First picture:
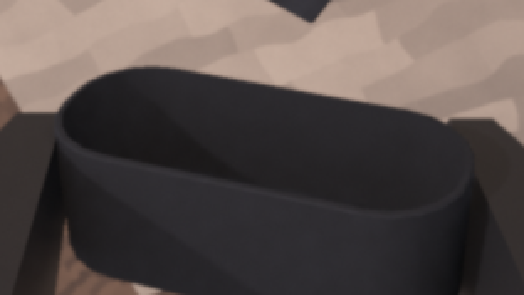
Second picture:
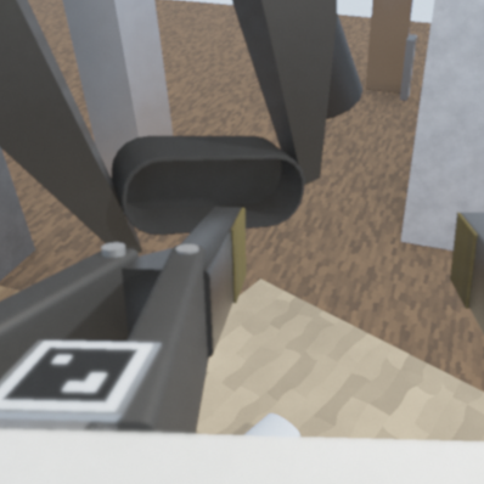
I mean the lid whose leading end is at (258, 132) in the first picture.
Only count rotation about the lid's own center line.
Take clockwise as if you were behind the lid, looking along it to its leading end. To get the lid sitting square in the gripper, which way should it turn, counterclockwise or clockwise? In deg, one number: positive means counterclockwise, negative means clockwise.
-22
